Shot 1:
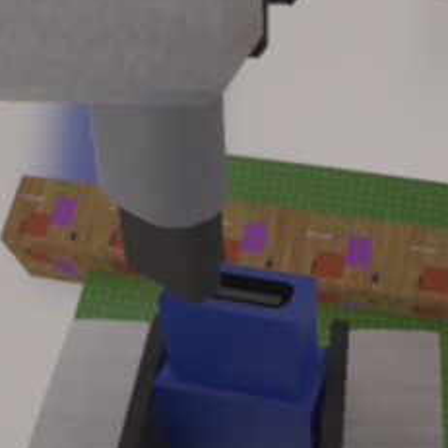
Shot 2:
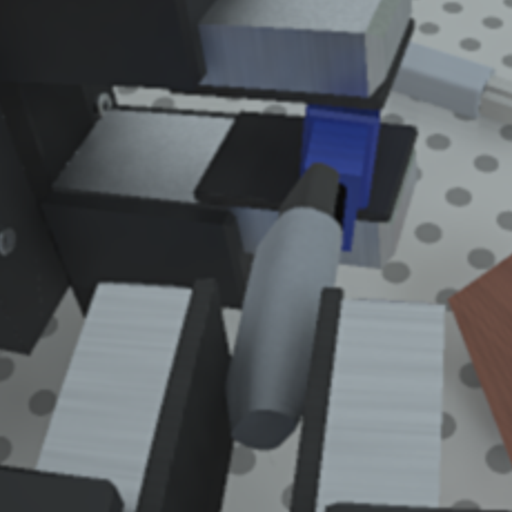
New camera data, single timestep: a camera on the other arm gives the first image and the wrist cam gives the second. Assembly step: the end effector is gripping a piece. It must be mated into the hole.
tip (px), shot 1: (172, 275)
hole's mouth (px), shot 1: (237, 287)
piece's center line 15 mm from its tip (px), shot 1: (156, 135)
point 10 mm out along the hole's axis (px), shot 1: (231, 201)
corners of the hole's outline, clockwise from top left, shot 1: (193, 267), (298, 283), (285, 310), (177, 292)
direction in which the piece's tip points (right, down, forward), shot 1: [-0.07, 0.80, 0.60]
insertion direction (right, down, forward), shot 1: [-0.05, 0.81, 0.59]
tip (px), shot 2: (309, 191)
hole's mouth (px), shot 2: (328, 212)
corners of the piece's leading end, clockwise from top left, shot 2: (315, 157), (343, 171), (303, 222), (276, 210)
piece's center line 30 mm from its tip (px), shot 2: (271, 385)
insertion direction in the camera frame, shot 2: [0.04, -0.71, 0.70]
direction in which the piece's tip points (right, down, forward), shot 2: [0.05, -0.72, 0.69]
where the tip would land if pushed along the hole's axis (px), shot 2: (311, 178)
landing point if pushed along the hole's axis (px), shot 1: (175, 295)
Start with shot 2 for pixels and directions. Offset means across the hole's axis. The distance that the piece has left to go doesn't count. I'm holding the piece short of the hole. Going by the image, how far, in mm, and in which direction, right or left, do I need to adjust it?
3 mm, right
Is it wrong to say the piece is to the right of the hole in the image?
Yes
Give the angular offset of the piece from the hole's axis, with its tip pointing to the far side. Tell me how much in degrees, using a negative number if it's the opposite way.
-1
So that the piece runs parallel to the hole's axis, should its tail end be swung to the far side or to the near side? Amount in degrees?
near side, 1°
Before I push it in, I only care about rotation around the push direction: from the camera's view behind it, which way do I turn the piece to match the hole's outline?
Counterclockwise
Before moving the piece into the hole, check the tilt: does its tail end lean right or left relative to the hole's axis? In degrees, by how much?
0°
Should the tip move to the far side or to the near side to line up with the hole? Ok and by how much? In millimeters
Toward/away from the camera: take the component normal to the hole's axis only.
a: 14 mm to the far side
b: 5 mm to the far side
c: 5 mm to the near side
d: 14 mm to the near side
b
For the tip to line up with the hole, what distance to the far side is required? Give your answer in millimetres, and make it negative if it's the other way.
5
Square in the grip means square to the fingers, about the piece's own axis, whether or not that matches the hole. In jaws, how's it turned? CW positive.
+30°
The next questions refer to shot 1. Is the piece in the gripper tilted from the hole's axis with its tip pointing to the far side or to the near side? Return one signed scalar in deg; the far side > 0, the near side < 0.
1
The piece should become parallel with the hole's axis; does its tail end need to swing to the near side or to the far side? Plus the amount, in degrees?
far side, 1°
